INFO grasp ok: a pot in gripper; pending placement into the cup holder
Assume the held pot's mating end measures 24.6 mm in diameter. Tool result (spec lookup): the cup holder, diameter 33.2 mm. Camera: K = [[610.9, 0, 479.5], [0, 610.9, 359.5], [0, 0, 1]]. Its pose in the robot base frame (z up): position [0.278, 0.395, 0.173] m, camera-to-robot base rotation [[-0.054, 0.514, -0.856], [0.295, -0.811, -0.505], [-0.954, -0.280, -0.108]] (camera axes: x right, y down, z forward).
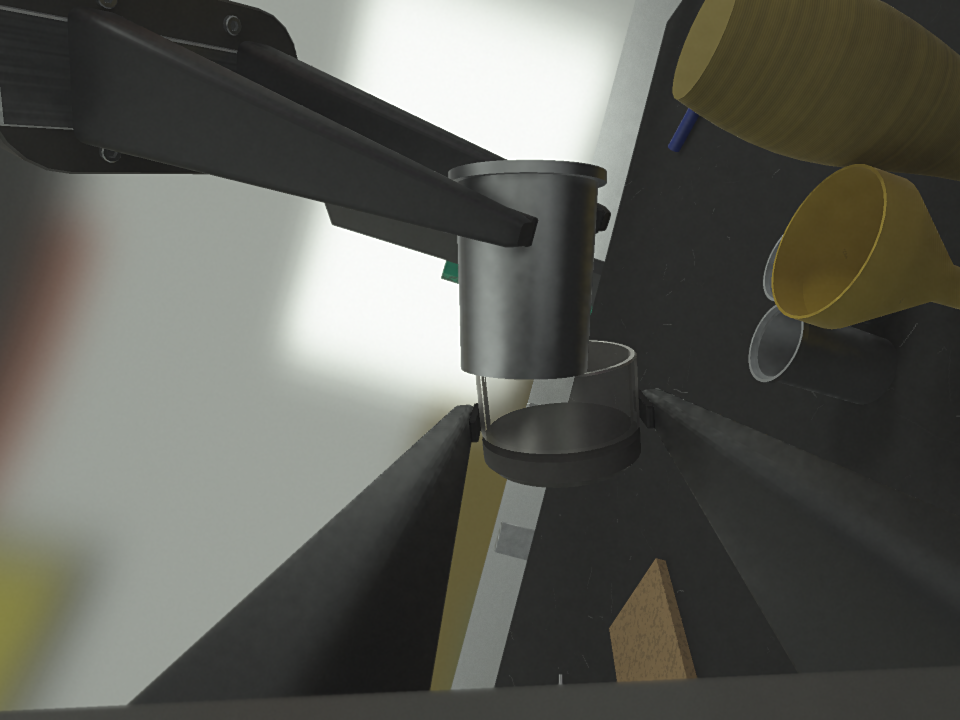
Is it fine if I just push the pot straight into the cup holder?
No. Tilt the pot's rear end 6° left and 5° to the near side, pivoting on its tip. Move the pot 7 mm right and 17 mm to the far side. Then guide it straight in.
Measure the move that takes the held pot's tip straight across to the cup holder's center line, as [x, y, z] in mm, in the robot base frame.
[-16.5, -2.2, -7.9]
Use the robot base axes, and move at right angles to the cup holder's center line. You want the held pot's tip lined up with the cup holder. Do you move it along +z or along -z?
-z
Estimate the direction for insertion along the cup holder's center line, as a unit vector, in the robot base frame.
[0.30, -0.87, -0.39]
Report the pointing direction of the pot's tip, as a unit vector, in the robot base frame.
[0.39, -0.88, -0.29]
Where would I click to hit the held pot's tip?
(523, 368)
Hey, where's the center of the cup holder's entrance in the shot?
(554, 357)
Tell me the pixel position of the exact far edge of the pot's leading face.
(523, 359)
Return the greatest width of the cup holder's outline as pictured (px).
150 px
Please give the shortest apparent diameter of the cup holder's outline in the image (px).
34 px
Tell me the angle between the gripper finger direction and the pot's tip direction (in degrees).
71°
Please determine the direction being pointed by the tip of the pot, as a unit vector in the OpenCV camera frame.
[-0.01, 0.99, 0.14]
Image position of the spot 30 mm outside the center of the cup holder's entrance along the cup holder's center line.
(543, 219)
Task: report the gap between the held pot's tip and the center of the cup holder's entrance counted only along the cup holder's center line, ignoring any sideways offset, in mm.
2 mm
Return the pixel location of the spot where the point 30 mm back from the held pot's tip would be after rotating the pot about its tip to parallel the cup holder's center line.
(509, 211)
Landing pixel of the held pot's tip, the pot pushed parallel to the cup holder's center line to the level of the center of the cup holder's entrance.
(524, 379)
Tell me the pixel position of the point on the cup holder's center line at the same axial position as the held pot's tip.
(553, 347)
